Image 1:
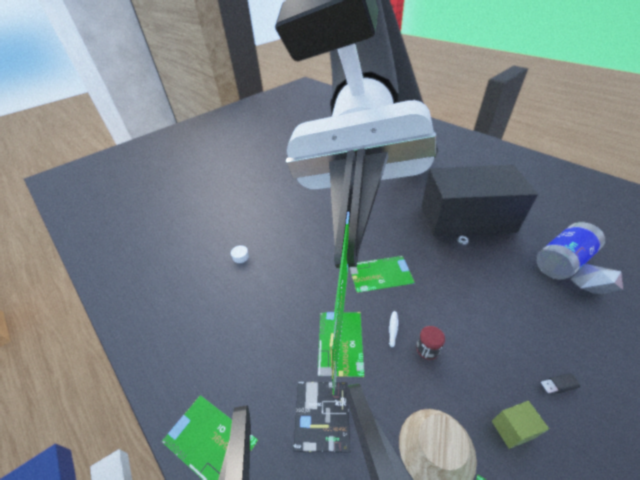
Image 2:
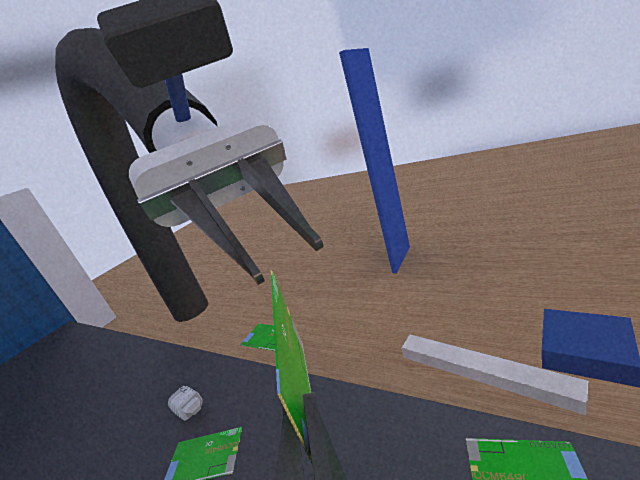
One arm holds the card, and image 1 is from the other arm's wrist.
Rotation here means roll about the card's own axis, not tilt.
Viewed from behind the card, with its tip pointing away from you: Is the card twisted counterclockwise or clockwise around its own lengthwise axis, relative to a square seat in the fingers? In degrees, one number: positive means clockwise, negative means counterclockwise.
-13
